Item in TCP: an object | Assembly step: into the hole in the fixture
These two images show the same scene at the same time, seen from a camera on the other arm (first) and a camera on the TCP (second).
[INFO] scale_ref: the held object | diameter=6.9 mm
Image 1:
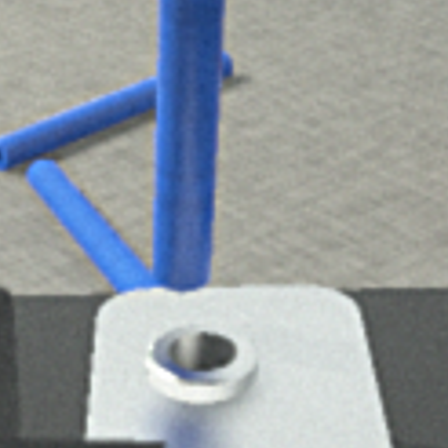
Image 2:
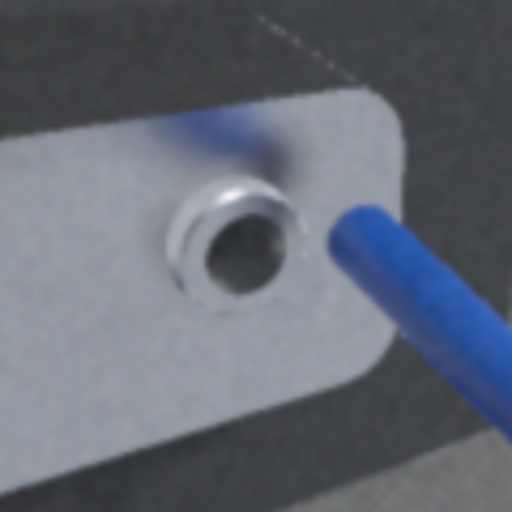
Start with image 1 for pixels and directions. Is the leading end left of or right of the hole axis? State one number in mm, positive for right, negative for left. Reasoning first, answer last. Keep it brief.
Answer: Leading end at (181, 275), hole at (203, 351)
Gap along the axis ≈ 5.0 mm
Pushed straight in, it lands at (182, 312)
Its miss has a component of 20.1 px left
Scale that way ≈ 8.7 px/mm
Offset = 20.1 / 8.7 = 2.3 mm
=> -2.3
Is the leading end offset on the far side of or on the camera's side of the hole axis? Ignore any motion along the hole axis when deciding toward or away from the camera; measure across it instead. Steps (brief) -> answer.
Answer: Image 1: leading end at (181, 275), hole at (203, 351)
Image 2: leading end at (361, 238), hole at (247, 255)
Let g be the gap along the axis, d the offset away from image 1's camera, and s the offset to the right in image 1
s ≈ -2.3 mm
In image 1 it looks 8.8 mm out along the axis: 0.83 g + 0.55 d = 8.8
In image 2 it looks -7.8 mm across the axis (down is positive): -0.75 d + 0.66 s = -7.8
Solving: g = 5.1 mm, d = 8.4 mm
=> far side
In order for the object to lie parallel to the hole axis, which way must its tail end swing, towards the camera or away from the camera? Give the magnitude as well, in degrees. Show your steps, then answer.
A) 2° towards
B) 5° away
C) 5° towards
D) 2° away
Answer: If it were straight, the object would be seen about 60° from end-on
It's seen about 55° from end-on
Its tail end leans 60 - 55 = 5° towards the camera, so its leading end points away from the camera
=> B
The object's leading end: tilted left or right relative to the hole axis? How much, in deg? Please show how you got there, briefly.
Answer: Leading end at (181, 275)
30 mm back along its center line: (190, 38)
If it were straight, that would be at (176, 30)
The difference has a component of 14.3 px right
At about 9.5 px/mm, that's 14.3 / 9.5 = 1.5 mm
Its tail end leans asin(1.5 / 30) = 3° that way, so its leading end points left
=> left, 3°
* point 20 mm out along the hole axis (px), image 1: (201, 192)
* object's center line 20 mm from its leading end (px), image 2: (484, 359)
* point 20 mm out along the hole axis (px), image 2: (378, 365)
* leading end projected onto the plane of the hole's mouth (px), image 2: (329, 214)
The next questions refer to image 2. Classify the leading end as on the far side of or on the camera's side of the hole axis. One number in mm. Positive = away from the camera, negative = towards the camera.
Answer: +4.2
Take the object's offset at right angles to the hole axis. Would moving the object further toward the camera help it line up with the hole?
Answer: Yes
